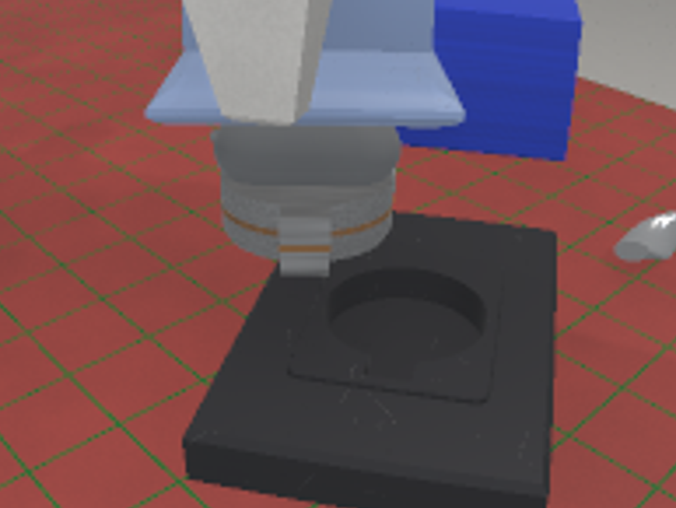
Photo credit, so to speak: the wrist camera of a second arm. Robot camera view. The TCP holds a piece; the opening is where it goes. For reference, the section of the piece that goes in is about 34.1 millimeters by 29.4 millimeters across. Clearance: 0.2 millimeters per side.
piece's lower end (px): (307, 225)
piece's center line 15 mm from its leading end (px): (307, 144)
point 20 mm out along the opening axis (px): (411, 212)
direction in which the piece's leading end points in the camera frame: [-0.01, 0.87, 0.49]
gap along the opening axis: 15 mm
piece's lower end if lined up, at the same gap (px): (410, 237)
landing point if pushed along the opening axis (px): (308, 299)
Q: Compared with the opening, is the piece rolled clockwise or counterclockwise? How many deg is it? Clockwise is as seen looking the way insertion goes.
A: counterclockwise, 13°
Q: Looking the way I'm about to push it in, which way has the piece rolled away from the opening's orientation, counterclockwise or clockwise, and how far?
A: Counterclockwise, 13°.
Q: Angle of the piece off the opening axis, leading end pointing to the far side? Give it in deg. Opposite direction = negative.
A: -4
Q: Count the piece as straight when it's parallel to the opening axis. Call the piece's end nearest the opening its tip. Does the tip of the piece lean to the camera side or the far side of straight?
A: It leans to the camera side, by 4°.
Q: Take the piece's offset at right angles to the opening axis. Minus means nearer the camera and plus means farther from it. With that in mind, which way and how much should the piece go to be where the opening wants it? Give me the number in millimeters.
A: -3 mm
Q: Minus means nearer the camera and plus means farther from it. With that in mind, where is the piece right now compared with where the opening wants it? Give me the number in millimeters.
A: +3 mm
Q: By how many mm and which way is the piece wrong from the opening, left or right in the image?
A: 18 mm left
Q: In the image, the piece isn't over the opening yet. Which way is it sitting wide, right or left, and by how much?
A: Left, 18 mm
